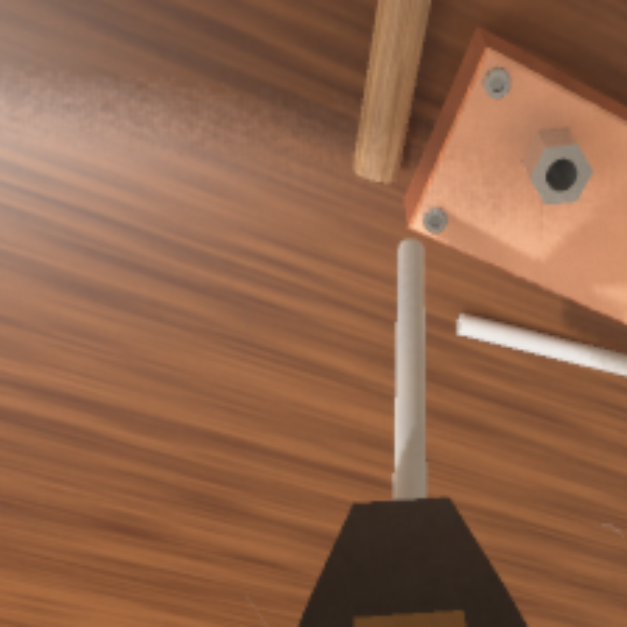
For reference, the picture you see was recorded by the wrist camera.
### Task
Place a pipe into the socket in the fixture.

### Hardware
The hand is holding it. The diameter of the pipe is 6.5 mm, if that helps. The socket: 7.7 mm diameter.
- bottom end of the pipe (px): (411, 250)
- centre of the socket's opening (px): (561, 175)
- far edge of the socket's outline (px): (564, 190)
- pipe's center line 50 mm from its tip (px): (410, 393)
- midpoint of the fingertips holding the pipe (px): (404, 550)
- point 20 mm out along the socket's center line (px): (576, 206)
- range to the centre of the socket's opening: 23.2 cm
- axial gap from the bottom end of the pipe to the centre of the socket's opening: 4 mm
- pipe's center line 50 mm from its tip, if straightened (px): (421, 349)
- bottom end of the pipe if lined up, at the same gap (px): (564, 181)
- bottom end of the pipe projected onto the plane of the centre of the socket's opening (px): (410, 243)
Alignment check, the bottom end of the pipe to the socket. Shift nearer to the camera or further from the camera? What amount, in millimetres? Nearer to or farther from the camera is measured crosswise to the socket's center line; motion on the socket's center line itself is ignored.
nearer, 4 mm
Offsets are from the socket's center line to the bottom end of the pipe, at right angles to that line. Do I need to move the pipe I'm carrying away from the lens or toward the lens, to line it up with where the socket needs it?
I need to move it toward the lens.
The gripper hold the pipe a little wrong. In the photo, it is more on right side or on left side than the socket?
Left side
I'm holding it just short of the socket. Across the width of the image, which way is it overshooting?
To the left.
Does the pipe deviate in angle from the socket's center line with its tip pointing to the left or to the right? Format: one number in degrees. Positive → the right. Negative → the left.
7
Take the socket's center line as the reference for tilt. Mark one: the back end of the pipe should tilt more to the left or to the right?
right
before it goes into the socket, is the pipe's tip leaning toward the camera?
yes
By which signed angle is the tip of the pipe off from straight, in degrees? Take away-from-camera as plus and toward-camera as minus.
-11°
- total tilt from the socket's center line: 13 degrees
